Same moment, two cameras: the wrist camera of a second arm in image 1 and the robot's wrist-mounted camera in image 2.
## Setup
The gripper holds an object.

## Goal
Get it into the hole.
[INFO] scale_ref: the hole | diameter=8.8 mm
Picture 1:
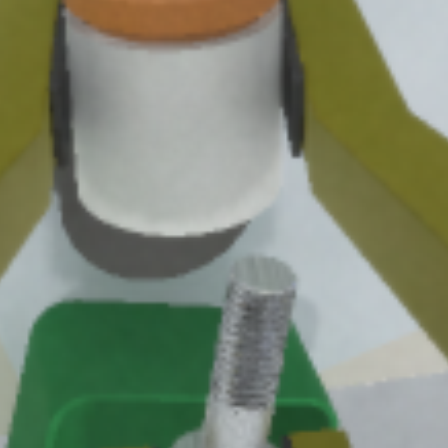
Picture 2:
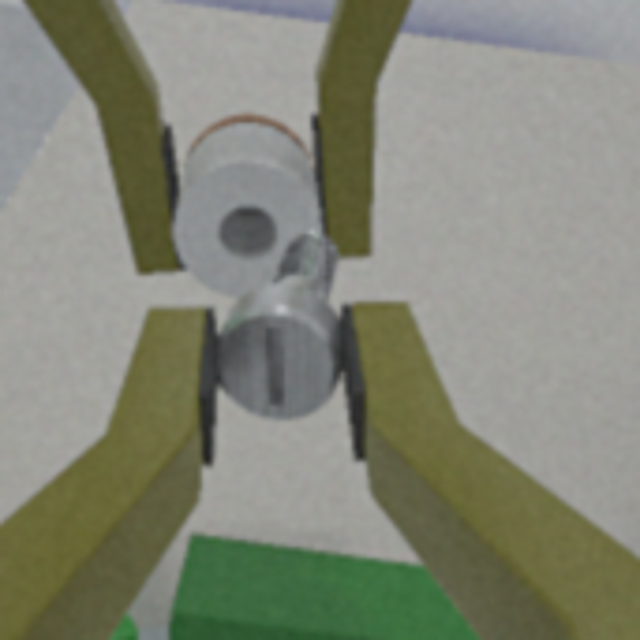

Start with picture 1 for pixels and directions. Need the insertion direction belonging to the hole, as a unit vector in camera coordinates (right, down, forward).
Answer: [-0.02, -0.91, -0.42]
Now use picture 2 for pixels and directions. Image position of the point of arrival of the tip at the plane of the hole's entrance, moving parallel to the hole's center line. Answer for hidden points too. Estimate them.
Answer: (308, 226)
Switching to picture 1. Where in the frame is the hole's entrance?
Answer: (179, 180)
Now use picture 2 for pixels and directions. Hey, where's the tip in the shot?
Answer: (311, 257)
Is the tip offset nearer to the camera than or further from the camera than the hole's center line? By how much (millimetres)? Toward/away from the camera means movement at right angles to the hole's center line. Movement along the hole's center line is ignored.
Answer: nearer, 0.7 mm
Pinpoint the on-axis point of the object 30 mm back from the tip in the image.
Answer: (281, 350)
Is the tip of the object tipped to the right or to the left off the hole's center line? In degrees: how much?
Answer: right, 9°
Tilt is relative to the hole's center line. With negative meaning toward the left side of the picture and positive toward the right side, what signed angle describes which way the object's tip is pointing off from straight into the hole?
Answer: +9°
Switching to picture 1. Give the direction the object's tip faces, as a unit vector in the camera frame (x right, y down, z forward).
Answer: [0.14, -0.92, -0.38]
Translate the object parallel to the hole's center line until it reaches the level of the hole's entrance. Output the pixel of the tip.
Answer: (263, 178)
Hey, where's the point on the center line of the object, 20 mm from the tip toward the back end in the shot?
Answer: (238, 417)
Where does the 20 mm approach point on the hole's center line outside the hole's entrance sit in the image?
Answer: (185, 332)
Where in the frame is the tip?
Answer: (264, 272)
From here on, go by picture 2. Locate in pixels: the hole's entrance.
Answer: (248, 233)
